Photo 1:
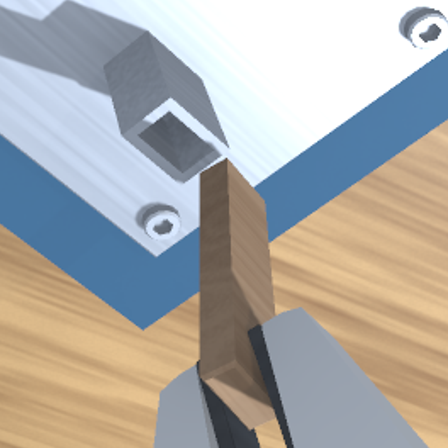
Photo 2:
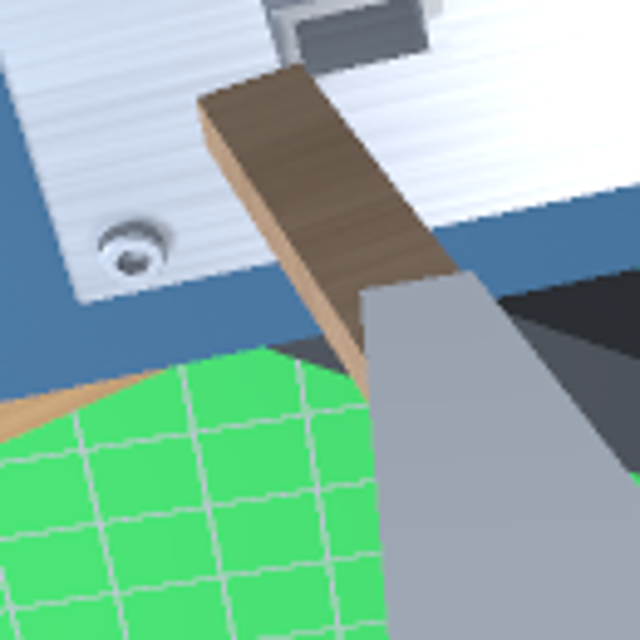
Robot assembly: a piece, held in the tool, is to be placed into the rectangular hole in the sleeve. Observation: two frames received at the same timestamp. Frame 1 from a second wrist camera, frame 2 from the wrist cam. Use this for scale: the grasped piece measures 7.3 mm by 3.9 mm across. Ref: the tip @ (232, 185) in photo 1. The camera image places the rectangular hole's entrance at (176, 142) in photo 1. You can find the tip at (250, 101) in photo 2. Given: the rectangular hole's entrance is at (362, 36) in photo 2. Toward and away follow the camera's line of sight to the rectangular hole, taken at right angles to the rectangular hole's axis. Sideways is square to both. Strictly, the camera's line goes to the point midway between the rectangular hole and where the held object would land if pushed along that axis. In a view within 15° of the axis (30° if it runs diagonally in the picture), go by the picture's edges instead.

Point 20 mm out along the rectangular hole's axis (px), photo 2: (446, 272)
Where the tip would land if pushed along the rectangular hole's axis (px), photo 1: (227, 173)
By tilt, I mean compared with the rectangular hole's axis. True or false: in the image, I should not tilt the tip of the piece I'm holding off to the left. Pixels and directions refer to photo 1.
False
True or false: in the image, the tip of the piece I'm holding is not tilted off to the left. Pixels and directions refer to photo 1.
True
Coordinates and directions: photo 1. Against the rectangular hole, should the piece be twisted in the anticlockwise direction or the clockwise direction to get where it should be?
anticlockwise
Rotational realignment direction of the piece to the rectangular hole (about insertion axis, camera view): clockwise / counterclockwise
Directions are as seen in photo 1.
counterclockwise
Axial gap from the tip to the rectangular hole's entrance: 2 mm
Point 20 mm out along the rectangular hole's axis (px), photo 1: (218, 268)
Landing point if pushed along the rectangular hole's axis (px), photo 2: (244, 78)
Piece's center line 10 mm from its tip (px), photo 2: (313, 191)
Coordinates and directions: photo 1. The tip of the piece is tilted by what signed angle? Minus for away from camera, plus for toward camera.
-9°
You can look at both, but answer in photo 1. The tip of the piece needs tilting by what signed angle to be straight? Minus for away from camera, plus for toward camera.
+9°
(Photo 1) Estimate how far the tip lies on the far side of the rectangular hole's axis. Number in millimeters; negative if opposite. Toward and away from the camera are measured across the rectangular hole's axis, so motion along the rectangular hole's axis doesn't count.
7
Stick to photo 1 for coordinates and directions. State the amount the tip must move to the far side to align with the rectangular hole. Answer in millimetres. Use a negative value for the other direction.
-7
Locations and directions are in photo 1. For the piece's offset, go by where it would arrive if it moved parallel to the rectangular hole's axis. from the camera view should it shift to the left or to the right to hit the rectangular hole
to the left
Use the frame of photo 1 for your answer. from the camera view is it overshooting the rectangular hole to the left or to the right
to the right
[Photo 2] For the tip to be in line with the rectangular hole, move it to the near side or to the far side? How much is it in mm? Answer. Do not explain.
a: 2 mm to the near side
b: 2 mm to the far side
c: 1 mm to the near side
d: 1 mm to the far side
c
